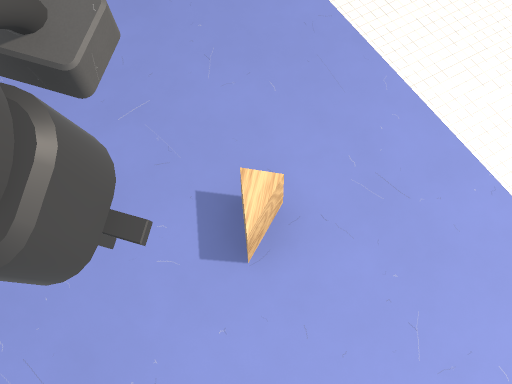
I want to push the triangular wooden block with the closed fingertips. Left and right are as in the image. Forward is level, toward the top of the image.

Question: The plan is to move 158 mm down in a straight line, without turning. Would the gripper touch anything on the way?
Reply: No
